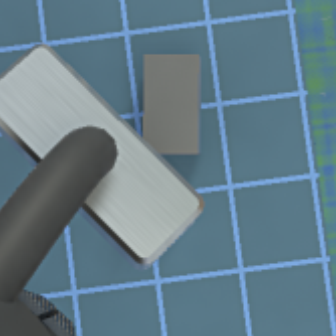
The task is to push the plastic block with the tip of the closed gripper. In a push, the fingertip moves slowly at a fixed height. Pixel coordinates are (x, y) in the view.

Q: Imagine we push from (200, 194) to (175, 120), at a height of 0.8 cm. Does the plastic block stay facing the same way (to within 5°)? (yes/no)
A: yes

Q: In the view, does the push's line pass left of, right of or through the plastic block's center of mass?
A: Through it

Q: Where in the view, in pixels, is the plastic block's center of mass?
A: (172, 105)
